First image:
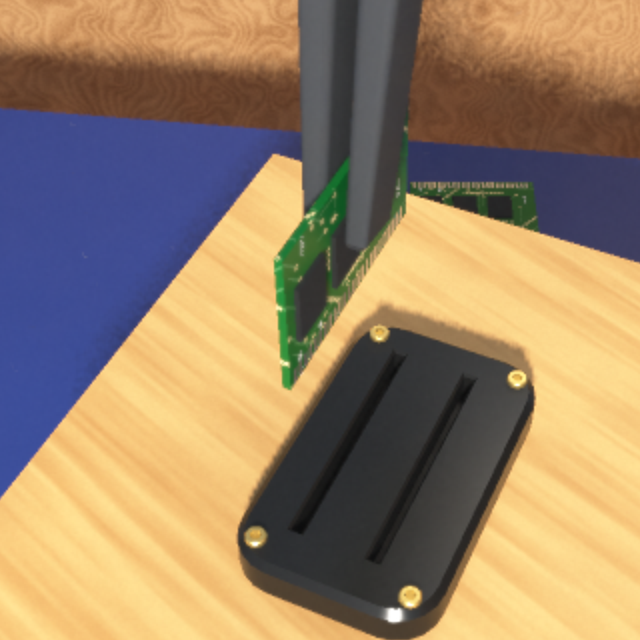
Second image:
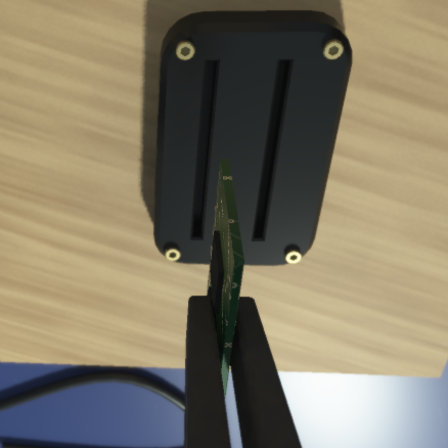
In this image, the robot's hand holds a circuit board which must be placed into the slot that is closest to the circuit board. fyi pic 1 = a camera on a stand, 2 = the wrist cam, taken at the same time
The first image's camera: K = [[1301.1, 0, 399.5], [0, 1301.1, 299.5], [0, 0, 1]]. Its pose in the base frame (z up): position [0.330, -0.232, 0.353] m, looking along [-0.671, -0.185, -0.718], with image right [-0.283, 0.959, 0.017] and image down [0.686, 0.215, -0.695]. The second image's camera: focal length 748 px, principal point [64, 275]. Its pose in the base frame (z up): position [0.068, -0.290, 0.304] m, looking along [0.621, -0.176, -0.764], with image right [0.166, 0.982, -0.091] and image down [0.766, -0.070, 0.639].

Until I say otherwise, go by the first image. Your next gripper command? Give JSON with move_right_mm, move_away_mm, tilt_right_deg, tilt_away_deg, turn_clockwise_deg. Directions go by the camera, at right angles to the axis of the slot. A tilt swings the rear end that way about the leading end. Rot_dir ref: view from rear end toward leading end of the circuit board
{"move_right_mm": 0.1, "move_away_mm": 0.0, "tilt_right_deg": 0, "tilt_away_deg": 0, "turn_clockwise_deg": 0}
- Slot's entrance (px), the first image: [351, 436]
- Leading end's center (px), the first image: [348, 295]
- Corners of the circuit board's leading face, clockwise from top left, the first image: [397, 213], [404, 215], [292, 389], [284, 386]
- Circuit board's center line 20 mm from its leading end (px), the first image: [347, 216]
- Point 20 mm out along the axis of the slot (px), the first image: [350, 374]
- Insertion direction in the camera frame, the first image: [-0.02, 0.70, 0.72]
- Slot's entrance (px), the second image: [203, 157]
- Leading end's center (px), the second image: [213, 262]
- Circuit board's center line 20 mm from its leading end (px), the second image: [220, 327]
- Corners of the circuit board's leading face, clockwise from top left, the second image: [220, 160], [228, 160], [208, 345], [201, 345]
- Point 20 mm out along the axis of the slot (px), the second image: [208, 201]
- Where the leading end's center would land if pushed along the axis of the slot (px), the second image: [203, 157]
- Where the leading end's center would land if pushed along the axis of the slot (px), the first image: [350, 436]
